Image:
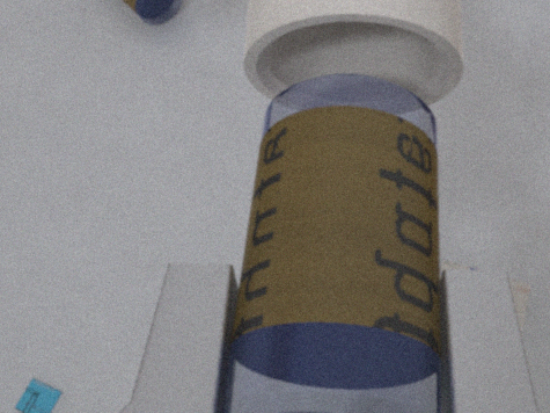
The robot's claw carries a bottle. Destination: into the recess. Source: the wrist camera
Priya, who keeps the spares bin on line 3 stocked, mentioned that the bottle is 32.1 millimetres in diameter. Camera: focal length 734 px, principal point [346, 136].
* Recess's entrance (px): [353, 73]
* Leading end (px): [350, 121]
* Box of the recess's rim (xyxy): [266, 27, 440, 110]
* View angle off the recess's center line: 62.0 degrees
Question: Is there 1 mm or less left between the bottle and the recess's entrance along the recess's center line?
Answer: No
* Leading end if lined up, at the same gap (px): [352, 121]
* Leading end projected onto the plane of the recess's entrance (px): [351, 72]
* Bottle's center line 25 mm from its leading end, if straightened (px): [348, 252]
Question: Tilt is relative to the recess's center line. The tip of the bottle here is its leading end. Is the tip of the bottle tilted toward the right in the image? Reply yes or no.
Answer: yes
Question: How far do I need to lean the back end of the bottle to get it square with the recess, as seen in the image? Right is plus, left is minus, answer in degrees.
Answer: 2.1°
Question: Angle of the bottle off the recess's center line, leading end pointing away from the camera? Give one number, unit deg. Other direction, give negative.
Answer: +11.1
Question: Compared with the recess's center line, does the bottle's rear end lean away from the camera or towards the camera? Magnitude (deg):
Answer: 11.1 degrees towards
